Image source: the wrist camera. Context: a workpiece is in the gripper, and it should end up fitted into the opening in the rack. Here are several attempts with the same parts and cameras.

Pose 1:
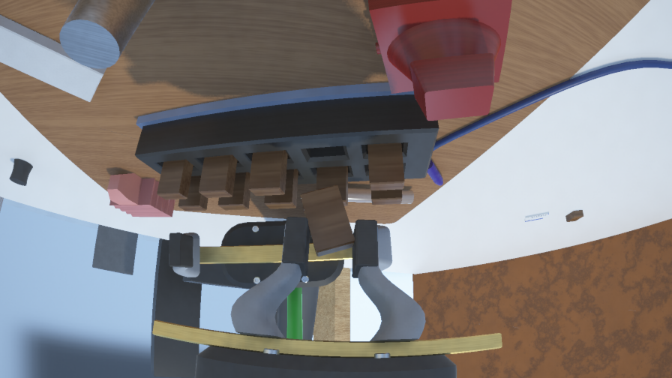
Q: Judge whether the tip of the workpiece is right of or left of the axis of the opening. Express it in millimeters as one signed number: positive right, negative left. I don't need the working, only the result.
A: -2.5
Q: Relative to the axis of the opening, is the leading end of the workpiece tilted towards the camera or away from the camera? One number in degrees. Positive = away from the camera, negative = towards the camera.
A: 4
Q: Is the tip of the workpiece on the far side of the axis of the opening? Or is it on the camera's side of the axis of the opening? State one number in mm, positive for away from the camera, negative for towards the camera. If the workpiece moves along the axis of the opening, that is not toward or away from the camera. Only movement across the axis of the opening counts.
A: -11.8
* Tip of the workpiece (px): (319, 193)
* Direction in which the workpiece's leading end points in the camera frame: [-0.28, -0.88, 0.39]

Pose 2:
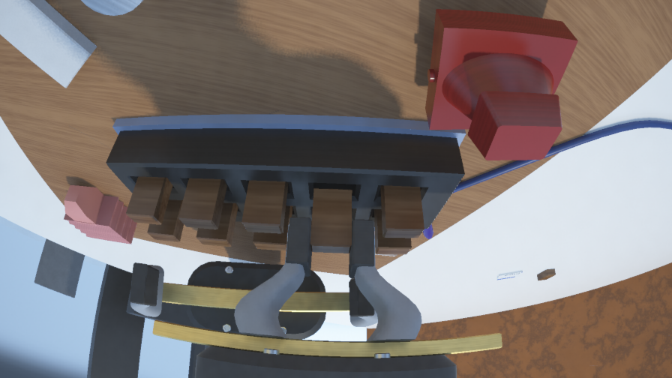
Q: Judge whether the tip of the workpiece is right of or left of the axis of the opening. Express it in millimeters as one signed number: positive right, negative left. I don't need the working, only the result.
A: -0.6
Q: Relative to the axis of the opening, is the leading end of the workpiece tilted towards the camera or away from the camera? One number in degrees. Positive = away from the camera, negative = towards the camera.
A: 0
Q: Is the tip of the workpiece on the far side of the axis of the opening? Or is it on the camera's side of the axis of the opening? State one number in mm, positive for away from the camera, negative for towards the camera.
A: 0.5
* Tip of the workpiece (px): (332, 193)
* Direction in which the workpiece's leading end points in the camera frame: [0.03, -0.86, 0.50]

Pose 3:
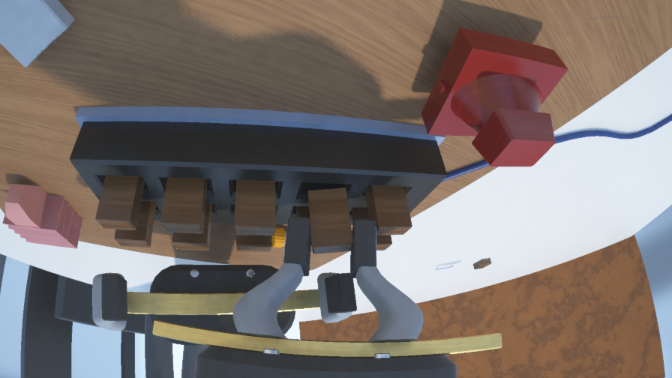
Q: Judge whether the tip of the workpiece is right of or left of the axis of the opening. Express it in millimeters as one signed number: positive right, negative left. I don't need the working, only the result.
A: 1.4
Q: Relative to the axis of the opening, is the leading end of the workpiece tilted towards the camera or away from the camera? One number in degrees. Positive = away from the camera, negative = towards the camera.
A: 2
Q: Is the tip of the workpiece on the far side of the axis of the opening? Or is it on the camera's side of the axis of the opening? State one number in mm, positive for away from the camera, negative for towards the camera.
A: 1.0
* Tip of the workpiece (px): (326, 193)
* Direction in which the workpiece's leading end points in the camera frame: [-0.10, -0.86, 0.50]

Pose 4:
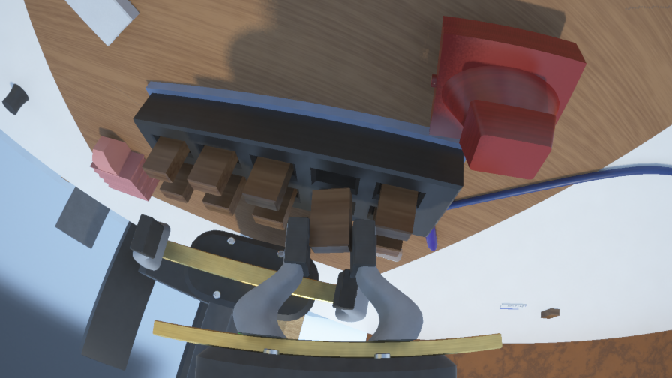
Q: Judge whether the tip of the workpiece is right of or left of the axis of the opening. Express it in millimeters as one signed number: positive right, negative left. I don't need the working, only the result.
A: 0.6
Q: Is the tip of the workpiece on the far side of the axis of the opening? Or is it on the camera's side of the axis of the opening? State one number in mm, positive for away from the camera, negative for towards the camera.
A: -1.7
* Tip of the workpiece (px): (332, 193)
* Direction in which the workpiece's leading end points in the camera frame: [0.03, -0.86, 0.50]

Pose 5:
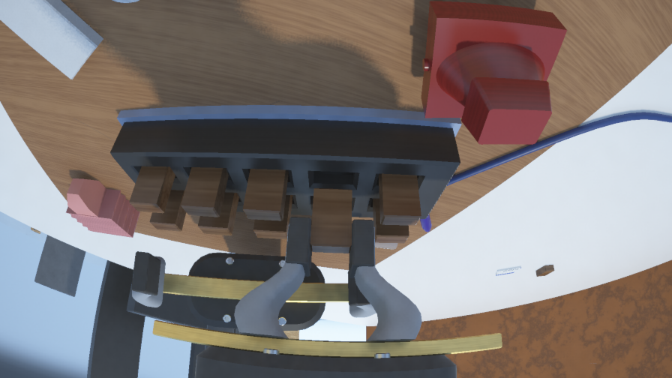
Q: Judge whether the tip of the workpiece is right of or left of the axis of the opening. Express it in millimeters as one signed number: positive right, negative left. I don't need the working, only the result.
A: 0.0
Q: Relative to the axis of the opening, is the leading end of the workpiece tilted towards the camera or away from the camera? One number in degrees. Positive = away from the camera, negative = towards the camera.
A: 0
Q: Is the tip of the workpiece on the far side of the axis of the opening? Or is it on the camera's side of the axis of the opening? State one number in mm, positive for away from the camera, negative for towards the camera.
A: 0.0
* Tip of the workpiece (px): (332, 193)
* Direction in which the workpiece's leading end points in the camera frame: [0.03, -0.86, 0.50]
